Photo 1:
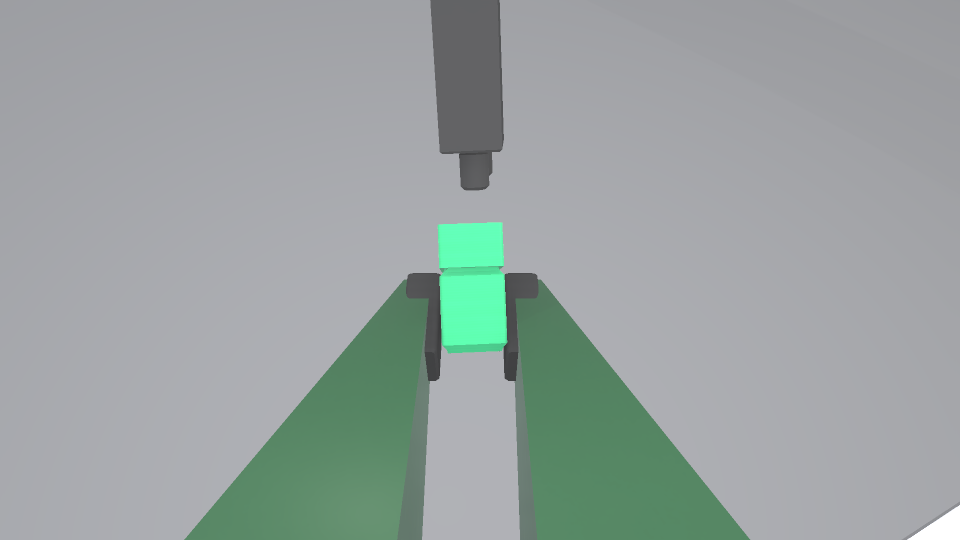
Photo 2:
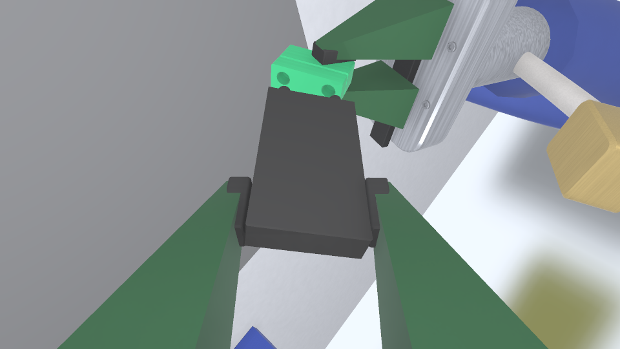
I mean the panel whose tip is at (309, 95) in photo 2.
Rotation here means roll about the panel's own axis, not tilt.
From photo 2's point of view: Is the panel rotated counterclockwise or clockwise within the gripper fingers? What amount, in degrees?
clockwise, 11.5°
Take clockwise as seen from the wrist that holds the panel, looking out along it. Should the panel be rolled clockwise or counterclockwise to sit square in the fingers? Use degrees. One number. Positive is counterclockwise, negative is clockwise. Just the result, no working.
+11.5
